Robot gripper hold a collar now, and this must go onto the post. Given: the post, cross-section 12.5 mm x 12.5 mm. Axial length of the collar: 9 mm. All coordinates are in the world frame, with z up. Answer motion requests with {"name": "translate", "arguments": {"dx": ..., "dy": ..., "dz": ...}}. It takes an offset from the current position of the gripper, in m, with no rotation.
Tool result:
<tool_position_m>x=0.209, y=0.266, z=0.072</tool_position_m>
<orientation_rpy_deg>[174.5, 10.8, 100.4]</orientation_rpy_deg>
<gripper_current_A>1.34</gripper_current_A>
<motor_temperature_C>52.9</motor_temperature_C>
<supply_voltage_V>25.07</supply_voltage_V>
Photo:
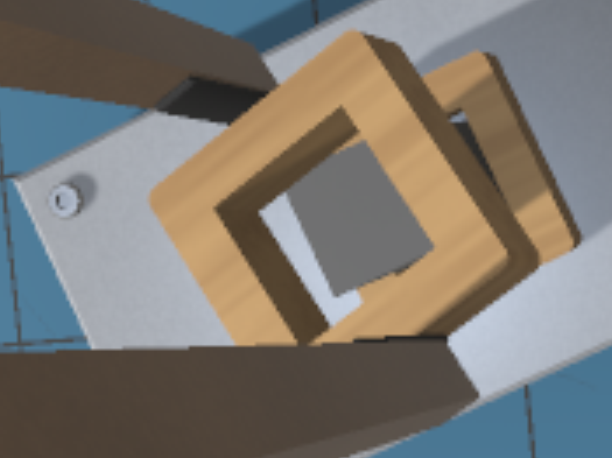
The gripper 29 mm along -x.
{"name": "translate", "arguments": {"dx": -0.029, "dy": 0.000, "dz": 0.000}}

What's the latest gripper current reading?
1.34 A
